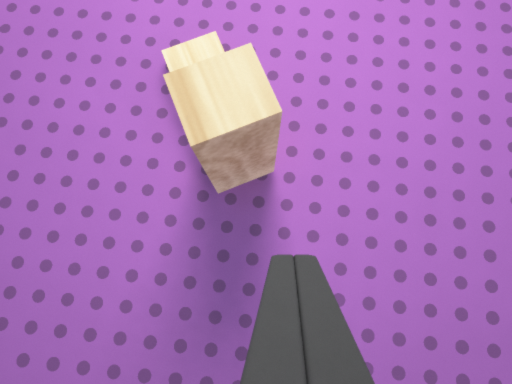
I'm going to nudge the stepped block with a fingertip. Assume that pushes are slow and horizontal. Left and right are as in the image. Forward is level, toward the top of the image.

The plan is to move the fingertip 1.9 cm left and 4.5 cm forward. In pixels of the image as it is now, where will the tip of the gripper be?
(233, 127)

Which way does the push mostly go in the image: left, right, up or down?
up

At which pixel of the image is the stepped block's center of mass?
(224, 121)

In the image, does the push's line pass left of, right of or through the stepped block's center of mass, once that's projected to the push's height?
Through it

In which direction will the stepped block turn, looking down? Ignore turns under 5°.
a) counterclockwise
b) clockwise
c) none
c
